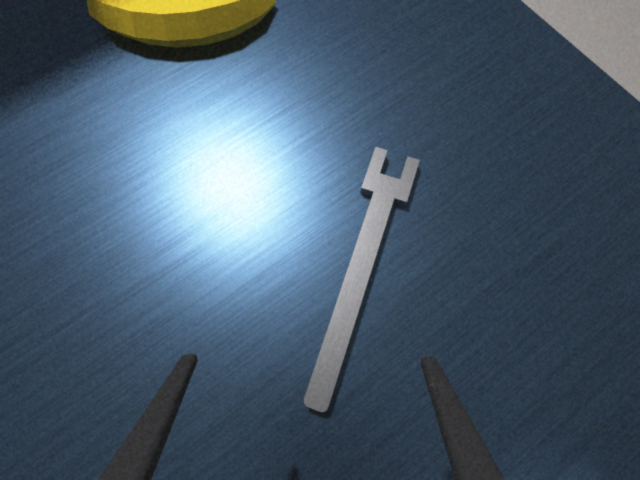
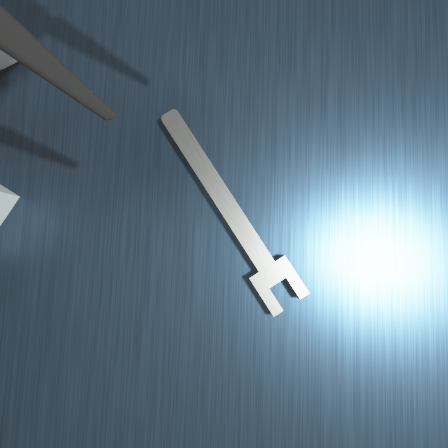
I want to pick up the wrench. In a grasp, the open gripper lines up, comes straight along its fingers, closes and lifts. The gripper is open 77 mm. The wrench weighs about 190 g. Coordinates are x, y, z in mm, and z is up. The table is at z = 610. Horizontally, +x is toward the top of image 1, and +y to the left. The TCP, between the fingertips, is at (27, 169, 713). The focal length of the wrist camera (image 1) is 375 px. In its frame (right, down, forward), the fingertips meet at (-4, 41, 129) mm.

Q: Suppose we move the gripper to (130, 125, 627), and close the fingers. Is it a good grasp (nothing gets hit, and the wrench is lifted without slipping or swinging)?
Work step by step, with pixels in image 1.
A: Open fingertips: (324, 190) and (443, 191)
Their height above the table: 17 mm
Way in: clear.
Between the pads: nothing. They close 9 mm short of it.
Answer: No

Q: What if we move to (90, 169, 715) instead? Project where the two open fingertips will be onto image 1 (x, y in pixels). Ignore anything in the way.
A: (211, 190) and (409, 192)
